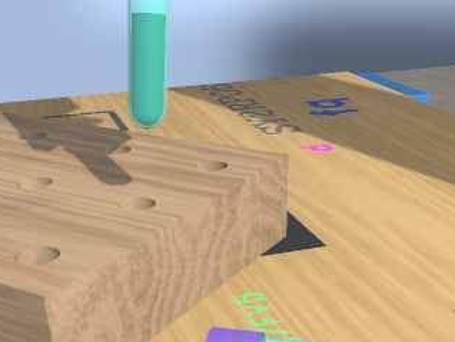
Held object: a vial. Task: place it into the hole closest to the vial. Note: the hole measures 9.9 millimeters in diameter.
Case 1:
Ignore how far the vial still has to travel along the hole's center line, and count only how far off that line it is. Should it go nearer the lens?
No

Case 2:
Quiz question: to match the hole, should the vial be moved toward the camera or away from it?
Away from it

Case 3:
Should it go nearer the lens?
No

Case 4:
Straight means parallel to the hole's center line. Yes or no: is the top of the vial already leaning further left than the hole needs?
no

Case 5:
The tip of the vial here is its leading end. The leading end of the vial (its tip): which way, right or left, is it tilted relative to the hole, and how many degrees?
Left, 5°

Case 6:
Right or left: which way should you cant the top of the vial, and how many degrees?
Left, 5 degrees

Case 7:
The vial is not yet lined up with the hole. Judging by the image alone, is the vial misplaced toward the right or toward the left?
Toward the right

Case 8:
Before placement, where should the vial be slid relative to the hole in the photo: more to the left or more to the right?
It should be slid more to the left.

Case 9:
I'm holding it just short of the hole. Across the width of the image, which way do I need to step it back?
To the left.
